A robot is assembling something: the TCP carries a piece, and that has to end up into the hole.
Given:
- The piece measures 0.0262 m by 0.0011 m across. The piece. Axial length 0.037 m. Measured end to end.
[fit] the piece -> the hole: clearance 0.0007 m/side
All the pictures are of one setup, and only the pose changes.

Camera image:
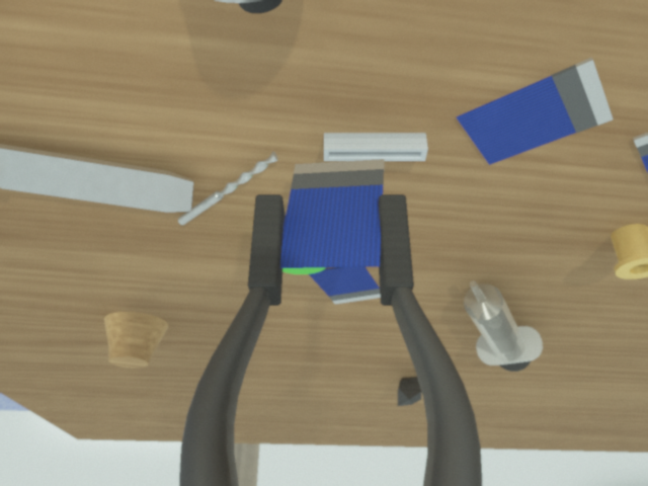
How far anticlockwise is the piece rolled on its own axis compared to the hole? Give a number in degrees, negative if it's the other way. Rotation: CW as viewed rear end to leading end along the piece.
+10
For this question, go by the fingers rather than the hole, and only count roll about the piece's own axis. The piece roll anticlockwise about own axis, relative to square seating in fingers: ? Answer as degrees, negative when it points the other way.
+10
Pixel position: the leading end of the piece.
[339, 163]
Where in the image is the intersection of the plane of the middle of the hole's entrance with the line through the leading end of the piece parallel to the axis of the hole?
[339, 150]
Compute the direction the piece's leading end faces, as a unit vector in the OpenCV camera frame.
[0.09, -0.78, 0.61]

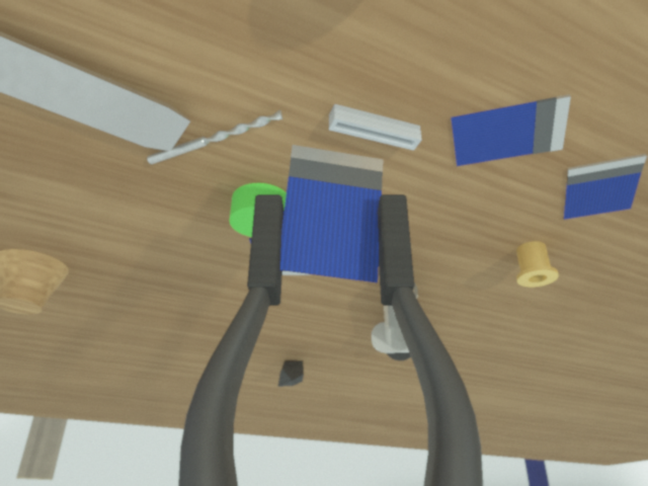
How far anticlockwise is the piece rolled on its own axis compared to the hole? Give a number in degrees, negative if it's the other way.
+9
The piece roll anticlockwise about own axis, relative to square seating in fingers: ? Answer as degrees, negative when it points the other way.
-10
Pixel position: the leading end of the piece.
[337, 153]
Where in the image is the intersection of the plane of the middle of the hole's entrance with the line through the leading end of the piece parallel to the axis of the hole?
[337, 102]
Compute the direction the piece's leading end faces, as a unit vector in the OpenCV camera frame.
[0.08, -0.92, 0.39]

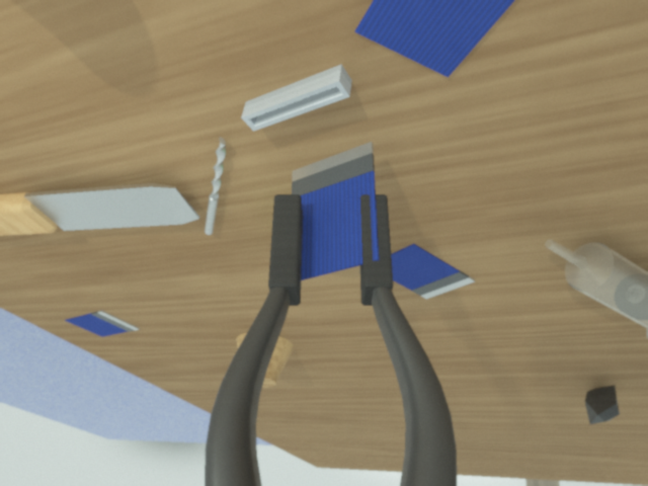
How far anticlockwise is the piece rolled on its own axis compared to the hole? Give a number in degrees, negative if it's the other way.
0
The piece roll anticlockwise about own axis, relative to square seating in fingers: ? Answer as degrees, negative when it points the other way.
+30
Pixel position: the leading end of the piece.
[331, 157]
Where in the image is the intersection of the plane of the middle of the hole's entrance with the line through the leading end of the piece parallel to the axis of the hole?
[331, 154]
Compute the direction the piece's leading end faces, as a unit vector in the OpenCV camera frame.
[0.00, -0.86, 0.51]

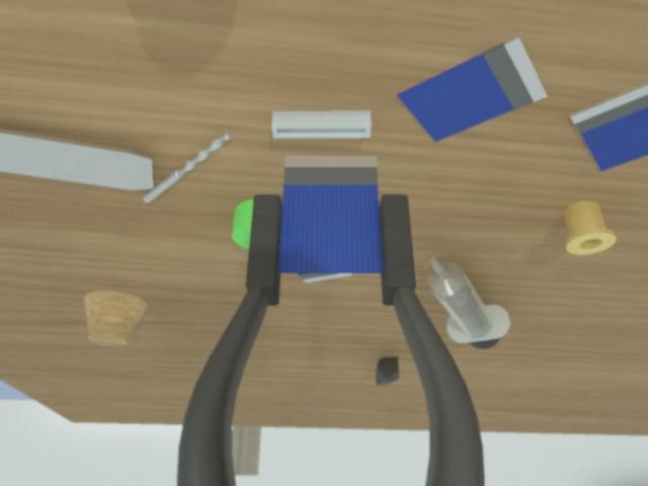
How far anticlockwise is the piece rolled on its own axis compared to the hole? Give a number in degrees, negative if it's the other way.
0
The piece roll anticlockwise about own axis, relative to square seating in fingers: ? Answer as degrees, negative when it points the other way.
0
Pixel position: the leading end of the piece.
[330, 157]
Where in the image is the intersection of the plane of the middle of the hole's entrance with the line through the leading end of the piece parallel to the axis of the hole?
[330, 117]
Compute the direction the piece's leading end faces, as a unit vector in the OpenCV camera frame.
[0.00, -0.87, 0.50]

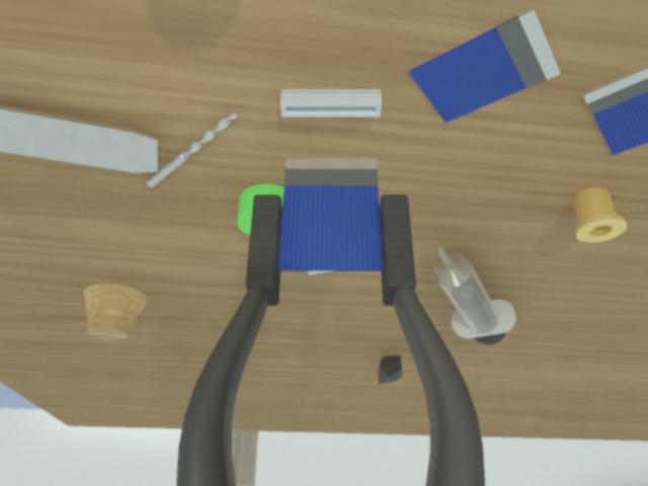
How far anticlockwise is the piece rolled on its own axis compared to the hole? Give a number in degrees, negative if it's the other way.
0
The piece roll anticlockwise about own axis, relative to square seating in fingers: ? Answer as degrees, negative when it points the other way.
0
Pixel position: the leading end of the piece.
[331, 159]
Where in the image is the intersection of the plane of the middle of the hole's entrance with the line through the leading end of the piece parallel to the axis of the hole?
[331, 111]
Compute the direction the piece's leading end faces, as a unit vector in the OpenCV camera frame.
[0.01, -0.83, 0.55]

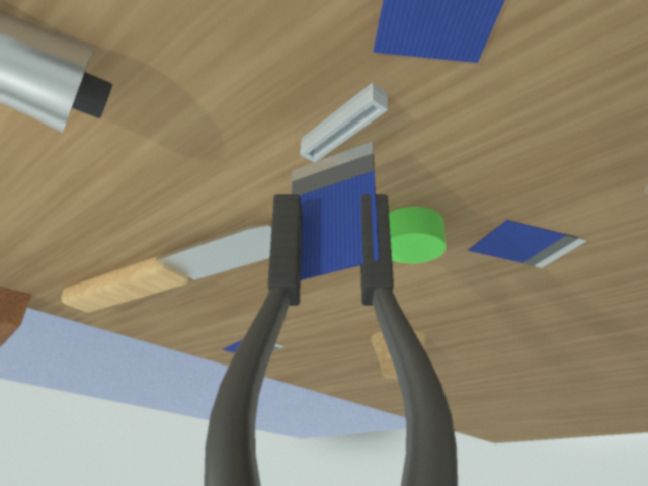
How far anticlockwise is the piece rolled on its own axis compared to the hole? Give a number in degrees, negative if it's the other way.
-20
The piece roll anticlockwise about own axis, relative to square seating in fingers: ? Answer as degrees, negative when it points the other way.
+30
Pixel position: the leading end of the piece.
[331, 157]
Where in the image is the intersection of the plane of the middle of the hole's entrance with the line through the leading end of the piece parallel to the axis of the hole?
[331, 149]
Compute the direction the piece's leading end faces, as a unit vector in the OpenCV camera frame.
[0.00, -0.86, 0.51]

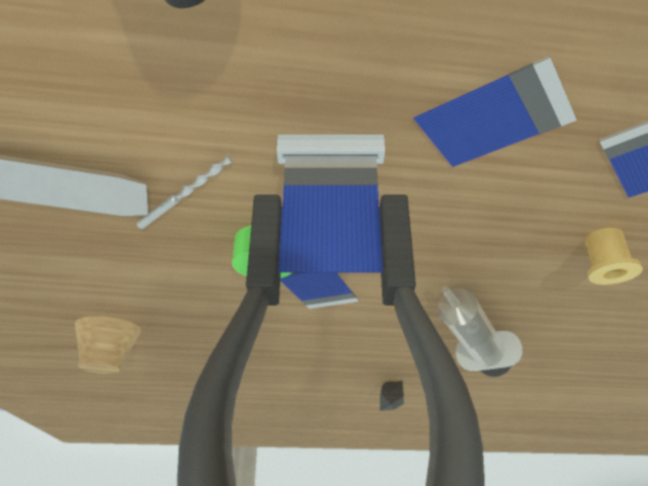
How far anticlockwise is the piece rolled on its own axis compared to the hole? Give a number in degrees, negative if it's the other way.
0
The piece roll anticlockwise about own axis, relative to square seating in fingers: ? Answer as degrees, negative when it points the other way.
0
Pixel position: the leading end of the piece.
[330, 157]
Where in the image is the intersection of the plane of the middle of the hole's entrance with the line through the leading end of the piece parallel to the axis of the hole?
[330, 157]
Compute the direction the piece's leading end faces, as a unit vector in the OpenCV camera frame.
[0.00, -0.86, 0.51]

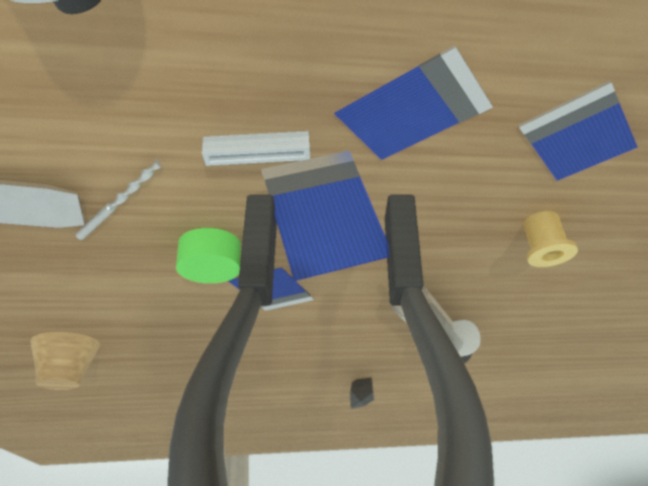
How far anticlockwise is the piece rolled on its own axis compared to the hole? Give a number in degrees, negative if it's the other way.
-2
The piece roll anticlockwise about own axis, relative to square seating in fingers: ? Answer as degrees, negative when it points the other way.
-2
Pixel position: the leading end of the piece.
[306, 160]
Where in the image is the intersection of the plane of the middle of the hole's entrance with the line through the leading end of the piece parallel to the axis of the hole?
[305, 152]
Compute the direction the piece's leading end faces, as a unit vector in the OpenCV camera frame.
[-0.29, -0.81, 0.51]
